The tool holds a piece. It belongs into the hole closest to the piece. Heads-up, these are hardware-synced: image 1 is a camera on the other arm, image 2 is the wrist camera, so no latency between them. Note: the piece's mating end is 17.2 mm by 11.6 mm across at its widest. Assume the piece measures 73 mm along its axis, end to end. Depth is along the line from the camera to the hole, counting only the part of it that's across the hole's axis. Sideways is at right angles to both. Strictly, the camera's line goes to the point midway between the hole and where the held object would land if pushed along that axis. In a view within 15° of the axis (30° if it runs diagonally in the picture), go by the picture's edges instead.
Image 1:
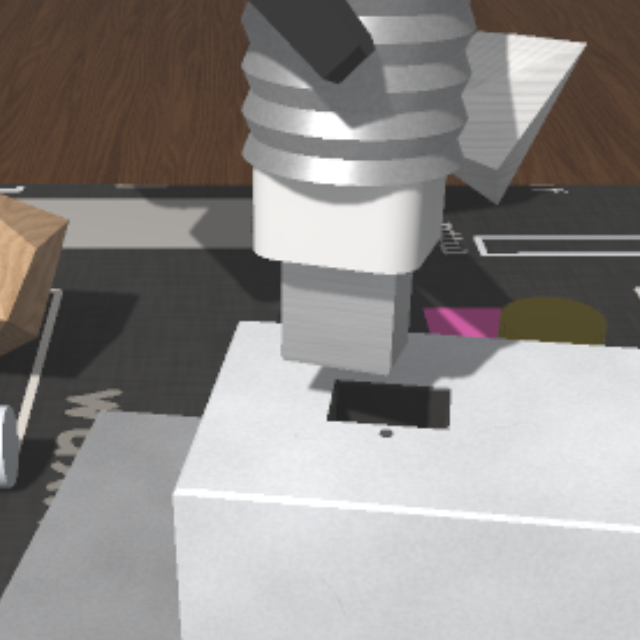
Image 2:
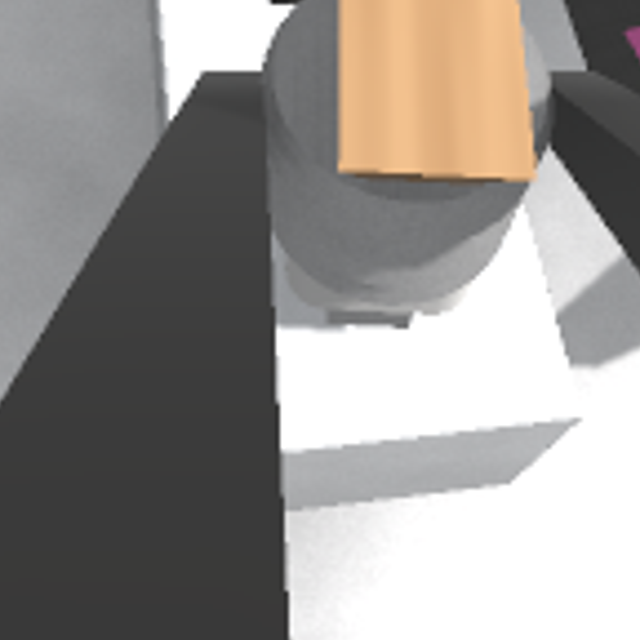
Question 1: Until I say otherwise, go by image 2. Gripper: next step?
Swing the piece's top 3 degrees right, pivoting on its bottom. Roll it 10 degrees counterclockwise, as seen from its top. Move the piece 3.8 mm left and 6.6 mm away from the camera. Then push it straight in.
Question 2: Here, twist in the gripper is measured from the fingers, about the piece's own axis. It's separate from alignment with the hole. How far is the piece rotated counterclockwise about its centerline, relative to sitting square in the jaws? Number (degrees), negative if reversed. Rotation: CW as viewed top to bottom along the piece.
-3
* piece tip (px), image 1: (345, 354)
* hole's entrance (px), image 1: (390, 404)
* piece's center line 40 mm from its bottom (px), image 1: (356, 83)
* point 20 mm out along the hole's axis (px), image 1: (397, 286)
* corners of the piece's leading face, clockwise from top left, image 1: (305, 334), (404, 348), (387, 375), (284, 360)
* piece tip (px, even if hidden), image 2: (366, 268)
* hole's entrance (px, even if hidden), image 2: (349, 241)
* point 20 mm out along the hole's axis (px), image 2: (367, 186)
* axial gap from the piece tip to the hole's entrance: 8.3 mm
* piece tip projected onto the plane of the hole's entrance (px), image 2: (358, 289)
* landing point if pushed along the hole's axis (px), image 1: (343, 400)
